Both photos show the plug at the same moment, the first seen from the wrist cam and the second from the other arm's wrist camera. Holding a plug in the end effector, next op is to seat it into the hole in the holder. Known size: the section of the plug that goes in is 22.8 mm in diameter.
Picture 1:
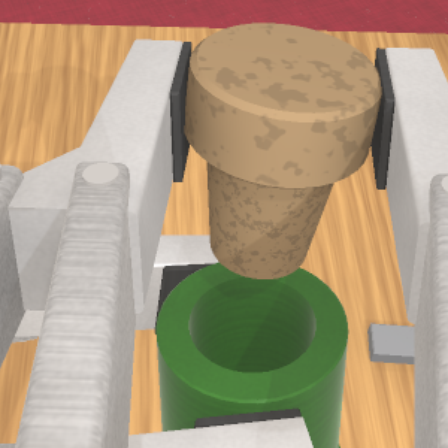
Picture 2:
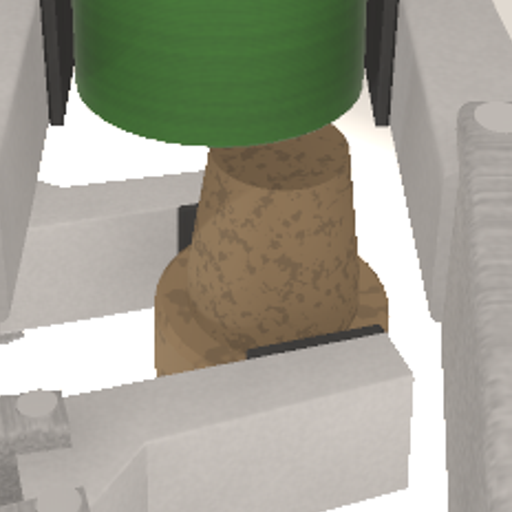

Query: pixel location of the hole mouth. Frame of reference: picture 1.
(252, 321)
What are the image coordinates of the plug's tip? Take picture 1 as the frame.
(258, 245)
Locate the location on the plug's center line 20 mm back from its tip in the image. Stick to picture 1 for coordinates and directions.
(273, 155)
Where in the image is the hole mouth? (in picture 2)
(219, 78)
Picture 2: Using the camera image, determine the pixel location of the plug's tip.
(279, 147)
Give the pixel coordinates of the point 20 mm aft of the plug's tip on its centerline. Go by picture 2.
(273, 270)
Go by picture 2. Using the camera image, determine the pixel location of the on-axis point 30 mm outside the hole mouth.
(219, 287)
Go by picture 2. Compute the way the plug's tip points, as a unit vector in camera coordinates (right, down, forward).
[0.02, -0.90, -0.44]
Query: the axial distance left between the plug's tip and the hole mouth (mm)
11
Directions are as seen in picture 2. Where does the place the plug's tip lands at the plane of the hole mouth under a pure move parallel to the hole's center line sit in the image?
(281, 68)
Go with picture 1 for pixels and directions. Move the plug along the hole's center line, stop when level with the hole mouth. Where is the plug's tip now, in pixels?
(257, 289)
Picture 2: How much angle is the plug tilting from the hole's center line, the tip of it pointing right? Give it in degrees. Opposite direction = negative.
+1.3
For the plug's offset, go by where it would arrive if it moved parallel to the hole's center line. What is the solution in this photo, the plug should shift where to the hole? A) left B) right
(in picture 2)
A
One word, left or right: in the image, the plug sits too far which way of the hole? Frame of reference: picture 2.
right
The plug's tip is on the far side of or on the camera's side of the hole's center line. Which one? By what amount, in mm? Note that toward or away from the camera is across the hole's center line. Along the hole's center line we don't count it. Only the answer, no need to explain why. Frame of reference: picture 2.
3 mm to the far side
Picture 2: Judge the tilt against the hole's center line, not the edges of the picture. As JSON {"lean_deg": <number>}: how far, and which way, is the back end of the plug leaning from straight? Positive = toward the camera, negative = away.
{"lean_deg": -6.3}
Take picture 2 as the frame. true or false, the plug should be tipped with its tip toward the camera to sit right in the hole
false
